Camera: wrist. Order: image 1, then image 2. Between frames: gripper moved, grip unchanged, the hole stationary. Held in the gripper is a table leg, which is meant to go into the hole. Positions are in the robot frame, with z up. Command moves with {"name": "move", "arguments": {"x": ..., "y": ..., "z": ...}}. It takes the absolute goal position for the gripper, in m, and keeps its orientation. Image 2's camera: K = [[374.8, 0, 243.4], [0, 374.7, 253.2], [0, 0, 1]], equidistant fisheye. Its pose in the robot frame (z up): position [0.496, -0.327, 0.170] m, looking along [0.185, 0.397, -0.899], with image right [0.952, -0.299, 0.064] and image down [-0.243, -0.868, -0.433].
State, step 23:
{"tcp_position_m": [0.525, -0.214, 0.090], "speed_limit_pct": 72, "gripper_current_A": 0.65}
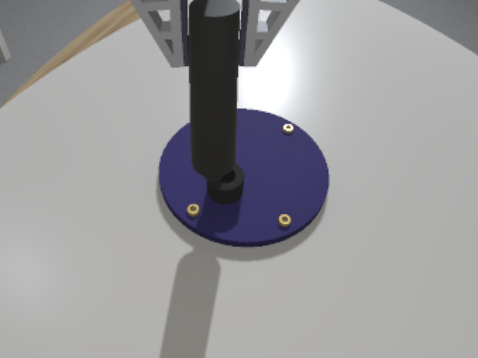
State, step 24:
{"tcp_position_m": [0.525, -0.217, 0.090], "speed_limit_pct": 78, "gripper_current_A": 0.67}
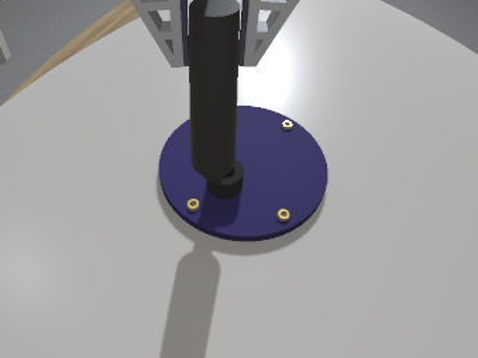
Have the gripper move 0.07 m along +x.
{"name": "move", "arguments": {"x": 0.595, "y": -0.217, "z": 0.090}}
